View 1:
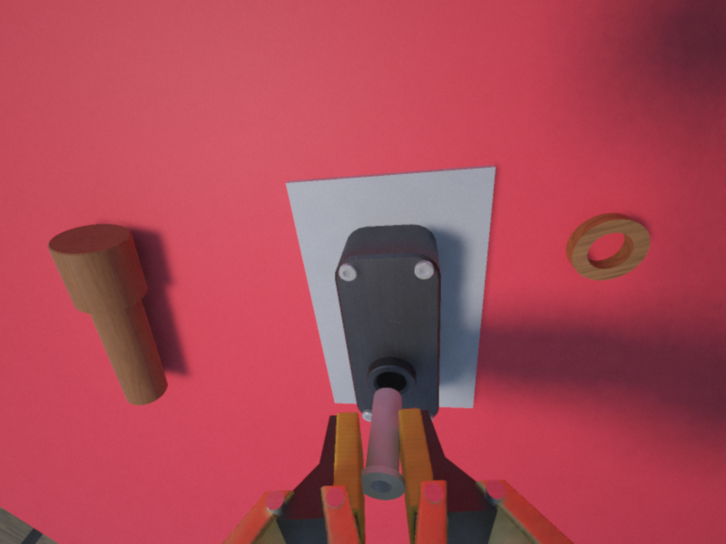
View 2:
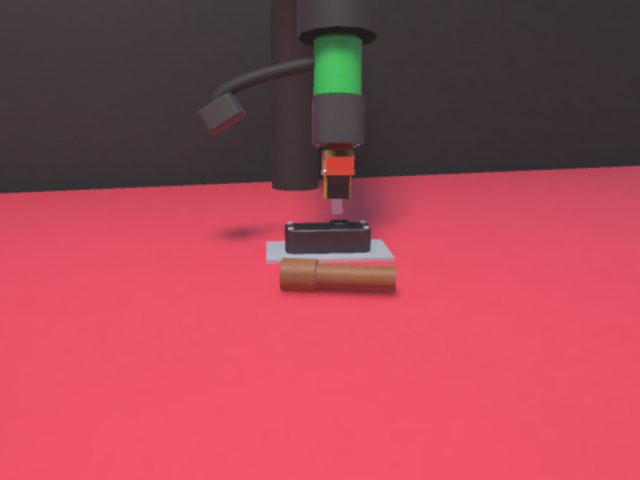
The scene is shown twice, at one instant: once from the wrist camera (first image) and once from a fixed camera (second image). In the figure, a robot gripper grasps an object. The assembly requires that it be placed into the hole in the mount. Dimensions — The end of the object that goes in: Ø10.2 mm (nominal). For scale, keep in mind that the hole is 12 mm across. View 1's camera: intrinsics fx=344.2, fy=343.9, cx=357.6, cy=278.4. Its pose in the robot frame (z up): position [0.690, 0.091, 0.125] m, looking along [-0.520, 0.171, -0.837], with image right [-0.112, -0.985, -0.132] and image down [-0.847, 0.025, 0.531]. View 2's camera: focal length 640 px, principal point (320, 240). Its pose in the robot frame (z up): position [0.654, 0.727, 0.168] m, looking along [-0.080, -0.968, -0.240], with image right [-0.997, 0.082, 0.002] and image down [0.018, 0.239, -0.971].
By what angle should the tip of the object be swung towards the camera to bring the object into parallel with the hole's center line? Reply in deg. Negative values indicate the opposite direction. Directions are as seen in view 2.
0
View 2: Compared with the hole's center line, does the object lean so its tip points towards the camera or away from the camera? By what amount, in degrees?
0 degrees
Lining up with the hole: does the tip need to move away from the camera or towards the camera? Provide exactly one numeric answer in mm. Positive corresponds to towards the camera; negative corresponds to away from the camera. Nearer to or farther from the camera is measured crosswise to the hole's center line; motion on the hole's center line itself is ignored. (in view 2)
-1
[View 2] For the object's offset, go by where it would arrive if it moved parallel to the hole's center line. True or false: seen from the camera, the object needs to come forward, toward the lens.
False
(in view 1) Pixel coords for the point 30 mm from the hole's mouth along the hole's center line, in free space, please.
(386, 458)
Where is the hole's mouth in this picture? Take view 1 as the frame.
(391, 384)
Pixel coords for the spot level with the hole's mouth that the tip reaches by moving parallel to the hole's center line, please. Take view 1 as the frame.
(389, 380)
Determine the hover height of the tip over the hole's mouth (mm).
8
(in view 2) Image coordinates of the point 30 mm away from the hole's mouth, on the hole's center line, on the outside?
(339, 191)
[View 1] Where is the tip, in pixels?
(387, 397)
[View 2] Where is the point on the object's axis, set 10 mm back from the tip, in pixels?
(336, 203)
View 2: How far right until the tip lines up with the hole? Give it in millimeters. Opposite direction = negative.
2
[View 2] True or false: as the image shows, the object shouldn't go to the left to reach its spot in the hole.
True
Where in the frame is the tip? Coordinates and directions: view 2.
(337, 213)
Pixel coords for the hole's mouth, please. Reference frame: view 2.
(339, 221)
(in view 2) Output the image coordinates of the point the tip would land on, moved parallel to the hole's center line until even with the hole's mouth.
(337, 221)
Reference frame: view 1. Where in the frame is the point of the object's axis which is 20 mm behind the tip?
(383, 447)
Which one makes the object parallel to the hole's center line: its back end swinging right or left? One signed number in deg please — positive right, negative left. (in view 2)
3
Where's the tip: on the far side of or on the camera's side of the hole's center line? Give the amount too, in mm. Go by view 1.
2 mm to the camera's side
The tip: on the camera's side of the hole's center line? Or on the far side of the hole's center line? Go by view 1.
camera's side
